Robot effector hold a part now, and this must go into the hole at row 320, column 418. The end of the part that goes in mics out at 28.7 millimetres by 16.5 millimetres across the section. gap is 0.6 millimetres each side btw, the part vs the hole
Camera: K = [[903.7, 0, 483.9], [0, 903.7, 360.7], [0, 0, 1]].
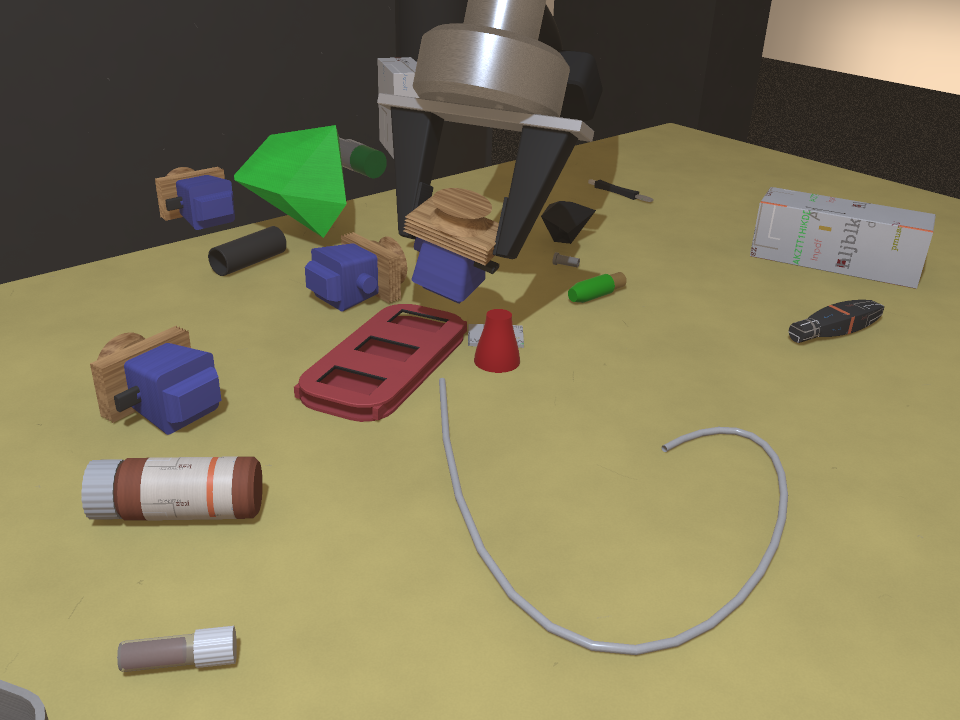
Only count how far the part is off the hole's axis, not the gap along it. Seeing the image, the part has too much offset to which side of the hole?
The right

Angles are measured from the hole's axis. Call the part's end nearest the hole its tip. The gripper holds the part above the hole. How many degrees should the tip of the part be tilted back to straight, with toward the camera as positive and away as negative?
+10°

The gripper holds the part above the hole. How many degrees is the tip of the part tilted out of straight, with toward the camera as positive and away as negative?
-10°

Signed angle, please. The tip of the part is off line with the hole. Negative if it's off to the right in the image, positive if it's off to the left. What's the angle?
8°

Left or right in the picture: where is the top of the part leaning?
Right

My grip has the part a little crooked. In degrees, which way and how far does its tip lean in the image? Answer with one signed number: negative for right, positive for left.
8°

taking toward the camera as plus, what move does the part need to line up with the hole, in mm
+3 mm

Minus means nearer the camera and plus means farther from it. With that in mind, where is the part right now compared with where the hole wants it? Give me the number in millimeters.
+3 mm
